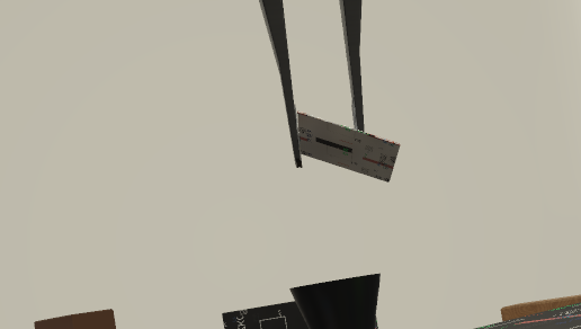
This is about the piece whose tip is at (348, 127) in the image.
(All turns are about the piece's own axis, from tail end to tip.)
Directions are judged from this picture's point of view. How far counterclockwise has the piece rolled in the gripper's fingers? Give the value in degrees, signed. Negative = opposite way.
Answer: -25
